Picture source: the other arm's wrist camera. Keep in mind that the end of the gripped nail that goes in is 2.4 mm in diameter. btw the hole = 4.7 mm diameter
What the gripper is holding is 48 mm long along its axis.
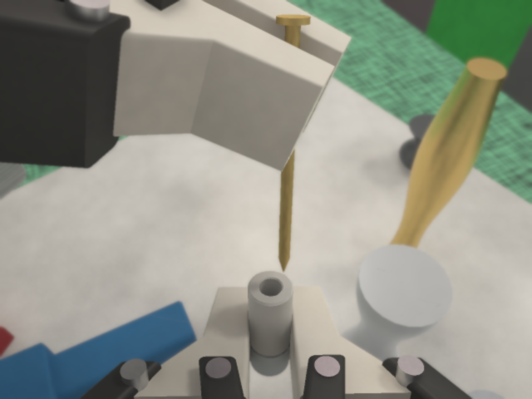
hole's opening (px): (270, 286)
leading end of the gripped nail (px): (283, 271)
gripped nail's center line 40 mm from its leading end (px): (291, 72)
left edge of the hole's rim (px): (259, 286)
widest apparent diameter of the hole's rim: 23 px
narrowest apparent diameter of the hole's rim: 18 px
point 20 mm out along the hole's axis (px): (271, 210)
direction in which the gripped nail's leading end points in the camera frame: [-0.01, 0.87, 0.49]
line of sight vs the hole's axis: 41 deg
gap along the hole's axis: 0.003 m
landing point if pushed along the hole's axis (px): (283, 280)
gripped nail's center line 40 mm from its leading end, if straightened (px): (291, 84)
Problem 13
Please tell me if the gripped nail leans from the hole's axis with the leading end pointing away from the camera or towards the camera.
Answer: towards
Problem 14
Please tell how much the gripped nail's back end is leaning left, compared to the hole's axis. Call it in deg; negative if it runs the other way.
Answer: 0
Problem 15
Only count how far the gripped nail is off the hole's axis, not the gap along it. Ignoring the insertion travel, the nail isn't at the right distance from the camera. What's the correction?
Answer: Bring it closer to the camera.
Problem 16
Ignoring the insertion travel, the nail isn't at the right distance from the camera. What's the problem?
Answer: It's too far from the camera.
